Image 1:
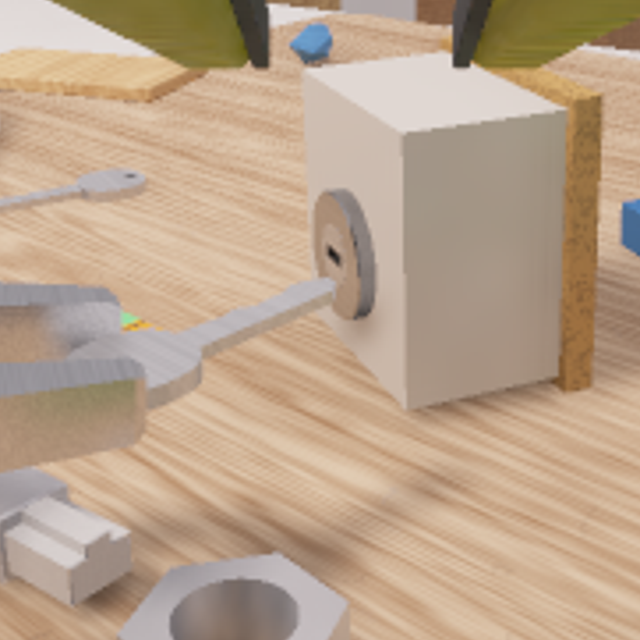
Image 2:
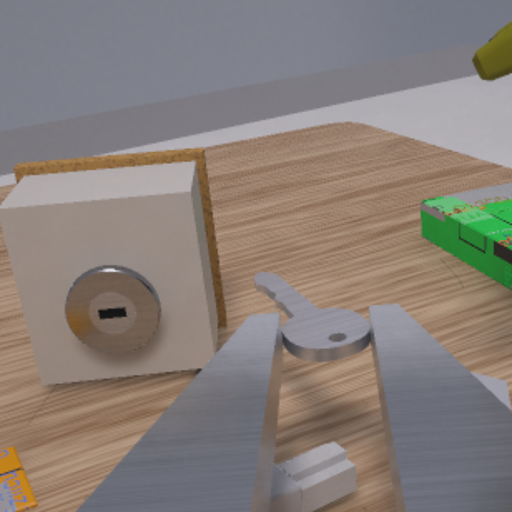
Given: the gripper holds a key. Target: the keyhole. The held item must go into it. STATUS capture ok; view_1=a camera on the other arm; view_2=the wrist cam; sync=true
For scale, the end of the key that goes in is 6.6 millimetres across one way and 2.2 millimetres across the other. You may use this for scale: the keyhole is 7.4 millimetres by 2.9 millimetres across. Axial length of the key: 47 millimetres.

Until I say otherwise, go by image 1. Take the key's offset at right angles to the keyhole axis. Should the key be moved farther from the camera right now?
Yes
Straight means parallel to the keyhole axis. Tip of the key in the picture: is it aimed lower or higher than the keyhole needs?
higher
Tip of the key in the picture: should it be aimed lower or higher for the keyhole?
lower
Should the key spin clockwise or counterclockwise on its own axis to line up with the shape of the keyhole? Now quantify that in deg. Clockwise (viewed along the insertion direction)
0 degrees
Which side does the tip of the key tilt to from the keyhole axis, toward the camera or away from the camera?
away
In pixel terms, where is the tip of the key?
(331, 285)
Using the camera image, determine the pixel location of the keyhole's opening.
(334, 255)
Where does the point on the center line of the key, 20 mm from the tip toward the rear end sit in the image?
(232, 327)
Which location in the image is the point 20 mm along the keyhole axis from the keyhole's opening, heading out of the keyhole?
(234, 273)
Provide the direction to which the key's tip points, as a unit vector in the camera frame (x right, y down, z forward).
[0.72, -0.29, 0.63]
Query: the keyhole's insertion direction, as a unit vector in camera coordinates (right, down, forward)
[0.93, -0.16, 0.34]
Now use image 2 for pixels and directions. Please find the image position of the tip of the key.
(259, 276)
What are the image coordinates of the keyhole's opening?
(112, 313)
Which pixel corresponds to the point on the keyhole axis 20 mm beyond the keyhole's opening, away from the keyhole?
(102, 345)
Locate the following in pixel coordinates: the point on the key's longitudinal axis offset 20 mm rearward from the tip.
(292, 304)
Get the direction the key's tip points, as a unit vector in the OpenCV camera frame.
[-0.47, -0.40, 0.79]
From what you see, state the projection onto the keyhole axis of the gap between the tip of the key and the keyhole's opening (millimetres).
16 mm
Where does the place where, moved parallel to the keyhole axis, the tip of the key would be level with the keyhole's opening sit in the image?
(258, 254)
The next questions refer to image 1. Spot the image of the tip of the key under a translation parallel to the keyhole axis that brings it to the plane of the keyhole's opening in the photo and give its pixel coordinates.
(423, 268)
